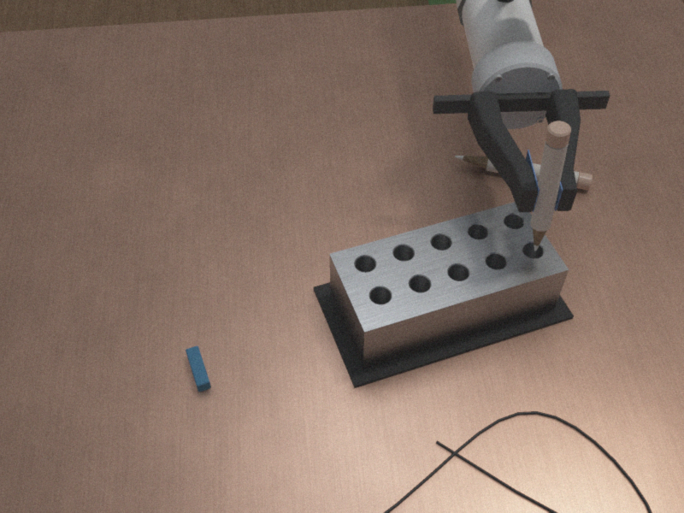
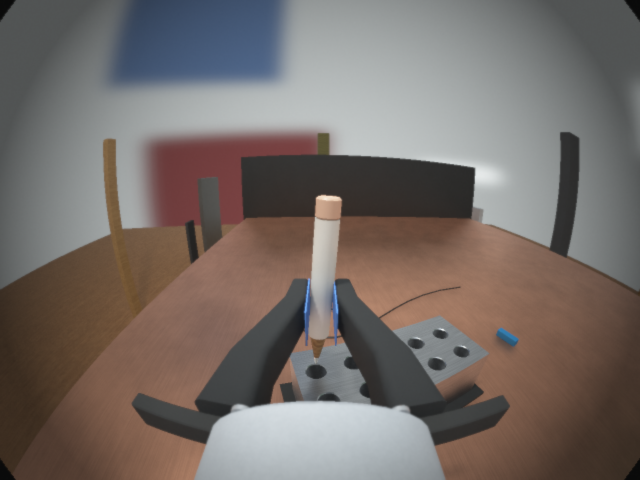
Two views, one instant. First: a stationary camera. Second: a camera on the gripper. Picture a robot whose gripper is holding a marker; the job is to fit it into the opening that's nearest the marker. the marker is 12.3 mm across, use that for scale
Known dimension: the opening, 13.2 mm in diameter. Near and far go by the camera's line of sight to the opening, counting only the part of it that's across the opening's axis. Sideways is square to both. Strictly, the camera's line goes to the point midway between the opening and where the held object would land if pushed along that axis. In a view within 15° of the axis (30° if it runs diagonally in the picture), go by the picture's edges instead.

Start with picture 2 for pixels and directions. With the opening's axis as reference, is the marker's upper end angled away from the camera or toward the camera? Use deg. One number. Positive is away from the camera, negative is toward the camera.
0
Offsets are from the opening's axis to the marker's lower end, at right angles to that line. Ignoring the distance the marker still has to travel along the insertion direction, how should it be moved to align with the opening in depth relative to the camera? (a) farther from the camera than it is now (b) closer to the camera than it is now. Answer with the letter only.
b
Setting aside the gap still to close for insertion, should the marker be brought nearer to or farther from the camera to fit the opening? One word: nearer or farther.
nearer
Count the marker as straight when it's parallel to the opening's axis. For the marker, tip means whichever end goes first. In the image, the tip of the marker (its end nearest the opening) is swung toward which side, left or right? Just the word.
left
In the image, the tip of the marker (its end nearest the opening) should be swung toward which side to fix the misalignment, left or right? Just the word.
right
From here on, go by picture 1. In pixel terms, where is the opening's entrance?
[533, 250]
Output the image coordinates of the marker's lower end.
[535, 250]
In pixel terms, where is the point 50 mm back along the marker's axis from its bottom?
[545, 197]
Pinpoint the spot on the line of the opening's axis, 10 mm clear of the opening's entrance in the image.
[535, 240]
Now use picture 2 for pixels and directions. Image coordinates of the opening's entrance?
[316, 371]
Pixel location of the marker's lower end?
[316, 363]
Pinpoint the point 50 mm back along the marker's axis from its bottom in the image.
[321, 299]
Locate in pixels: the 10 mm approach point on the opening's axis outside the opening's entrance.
[316, 360]
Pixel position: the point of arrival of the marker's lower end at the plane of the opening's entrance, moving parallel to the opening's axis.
[316, 367]
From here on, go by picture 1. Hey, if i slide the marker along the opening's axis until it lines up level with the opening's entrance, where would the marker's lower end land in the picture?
[534, 254]
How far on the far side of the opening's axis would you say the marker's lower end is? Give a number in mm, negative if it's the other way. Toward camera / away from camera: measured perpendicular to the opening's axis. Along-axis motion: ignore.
-3.2
